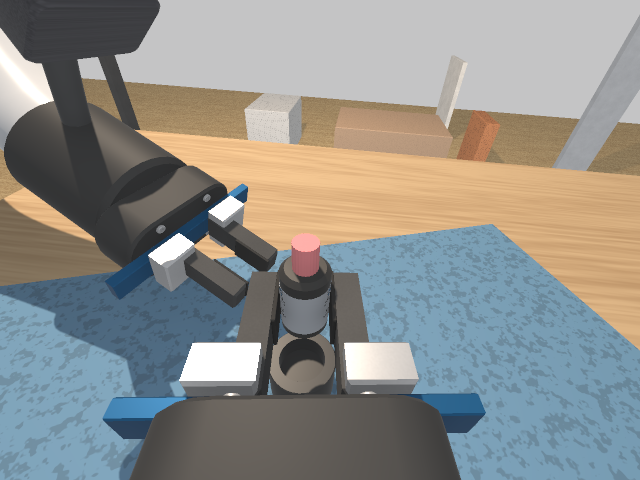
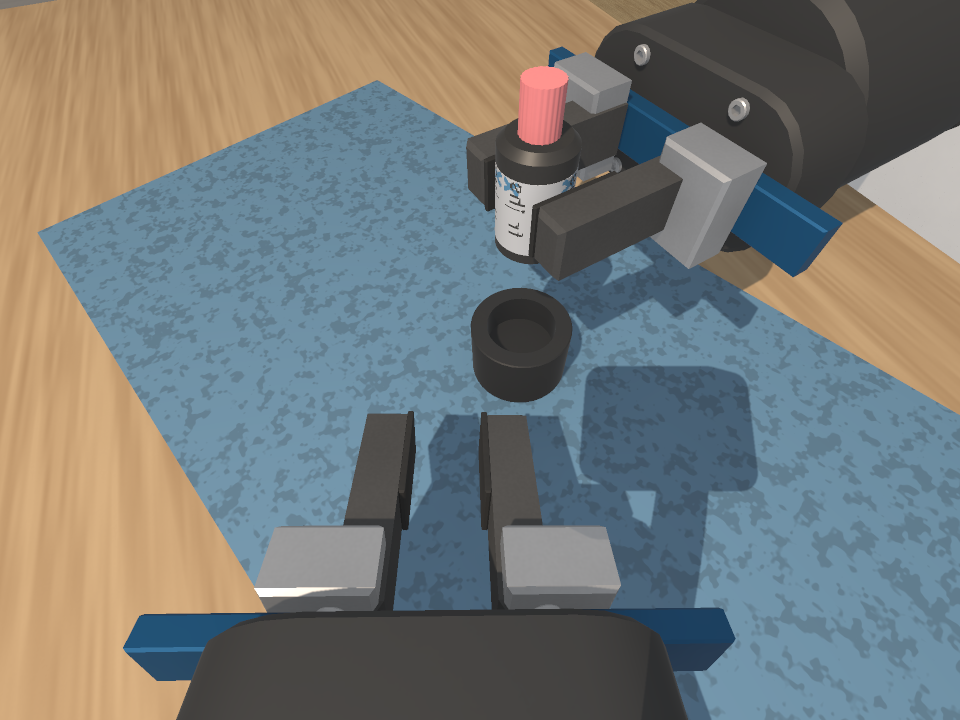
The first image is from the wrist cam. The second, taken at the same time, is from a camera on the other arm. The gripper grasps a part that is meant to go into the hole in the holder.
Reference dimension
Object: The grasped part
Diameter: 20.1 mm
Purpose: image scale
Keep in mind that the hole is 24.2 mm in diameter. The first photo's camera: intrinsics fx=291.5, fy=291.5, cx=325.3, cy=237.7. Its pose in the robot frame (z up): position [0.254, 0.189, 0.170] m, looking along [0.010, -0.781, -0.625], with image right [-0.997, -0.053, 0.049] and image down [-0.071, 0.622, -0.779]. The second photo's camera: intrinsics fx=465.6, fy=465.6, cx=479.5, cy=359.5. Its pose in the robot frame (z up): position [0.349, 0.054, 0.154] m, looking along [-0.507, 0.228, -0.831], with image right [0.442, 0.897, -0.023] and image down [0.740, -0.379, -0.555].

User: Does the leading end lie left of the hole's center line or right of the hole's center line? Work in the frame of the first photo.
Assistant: right
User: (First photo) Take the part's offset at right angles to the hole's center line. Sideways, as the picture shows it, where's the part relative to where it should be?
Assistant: Too far right
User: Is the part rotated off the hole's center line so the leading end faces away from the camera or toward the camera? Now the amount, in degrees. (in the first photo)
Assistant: 0 degrees
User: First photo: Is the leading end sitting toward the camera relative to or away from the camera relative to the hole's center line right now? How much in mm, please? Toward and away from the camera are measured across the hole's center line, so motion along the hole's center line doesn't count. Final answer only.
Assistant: 2 mm toward
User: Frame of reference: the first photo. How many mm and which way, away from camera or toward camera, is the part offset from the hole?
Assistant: 2 mm toward the camera.
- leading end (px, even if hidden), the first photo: (304, 320)
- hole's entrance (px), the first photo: (302, 358)
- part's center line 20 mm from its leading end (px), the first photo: (305, 291)
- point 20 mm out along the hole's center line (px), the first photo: (302, 337)
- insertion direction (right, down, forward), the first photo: [-0.05, 0.78, 0.62]
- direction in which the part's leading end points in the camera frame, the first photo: [-0.05, 0.78, 0.63]
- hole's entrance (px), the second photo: (521, 324)
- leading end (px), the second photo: (529, 244)
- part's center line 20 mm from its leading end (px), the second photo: (534, 184)
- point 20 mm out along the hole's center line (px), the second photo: (524, 285)
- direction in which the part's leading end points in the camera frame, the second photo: [0.02, 0.56, 0.83]
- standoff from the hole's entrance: 35 mm
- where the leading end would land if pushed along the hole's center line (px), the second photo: (522, 320)
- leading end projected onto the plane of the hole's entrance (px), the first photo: (304, 361)
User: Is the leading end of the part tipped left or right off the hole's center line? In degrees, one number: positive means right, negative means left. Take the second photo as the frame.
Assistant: 0
